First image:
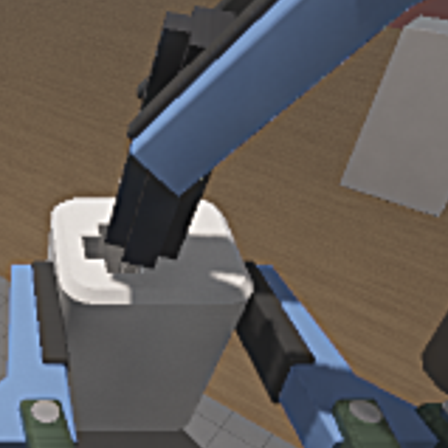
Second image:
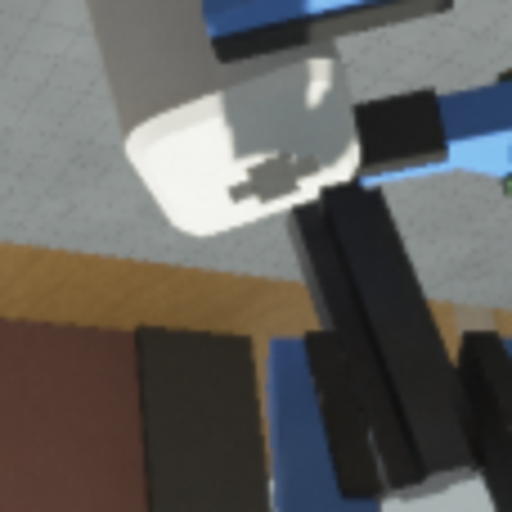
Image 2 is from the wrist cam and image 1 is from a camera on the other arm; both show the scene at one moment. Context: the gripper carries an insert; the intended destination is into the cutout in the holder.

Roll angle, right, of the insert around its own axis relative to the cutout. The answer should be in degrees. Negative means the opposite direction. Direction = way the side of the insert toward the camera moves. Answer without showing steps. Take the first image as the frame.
-16.7
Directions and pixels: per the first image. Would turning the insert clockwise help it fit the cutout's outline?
No.
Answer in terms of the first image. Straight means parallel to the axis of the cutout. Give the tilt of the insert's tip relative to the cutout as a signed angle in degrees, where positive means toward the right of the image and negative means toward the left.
-3.1°
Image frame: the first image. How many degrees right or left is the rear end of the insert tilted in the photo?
3.1° right.
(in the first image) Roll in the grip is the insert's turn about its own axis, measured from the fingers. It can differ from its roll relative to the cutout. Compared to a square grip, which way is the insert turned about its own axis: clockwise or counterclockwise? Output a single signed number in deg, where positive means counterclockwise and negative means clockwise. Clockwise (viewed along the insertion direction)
0.4
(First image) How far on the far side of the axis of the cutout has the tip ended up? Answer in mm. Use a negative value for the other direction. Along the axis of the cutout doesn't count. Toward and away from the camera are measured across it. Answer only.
-5.8
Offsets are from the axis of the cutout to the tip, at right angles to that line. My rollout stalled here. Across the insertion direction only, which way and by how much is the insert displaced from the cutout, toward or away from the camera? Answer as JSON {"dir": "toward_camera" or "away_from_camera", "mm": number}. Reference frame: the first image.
{"dir": "toward_camera", "mm": 5.8}
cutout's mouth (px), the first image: (118, 246)
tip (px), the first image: (141, 241)
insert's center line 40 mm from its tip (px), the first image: (206, 46)
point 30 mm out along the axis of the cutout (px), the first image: (145, 125)
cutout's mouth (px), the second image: (274, 180)
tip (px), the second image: (332, 206)
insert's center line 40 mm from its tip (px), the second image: (429, 462)
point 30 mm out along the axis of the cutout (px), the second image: (336, 359)
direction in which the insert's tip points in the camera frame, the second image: [-0.23, -0.87, 0.44]
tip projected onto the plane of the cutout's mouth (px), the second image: (315, 160)
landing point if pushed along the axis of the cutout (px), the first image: (134, 270)
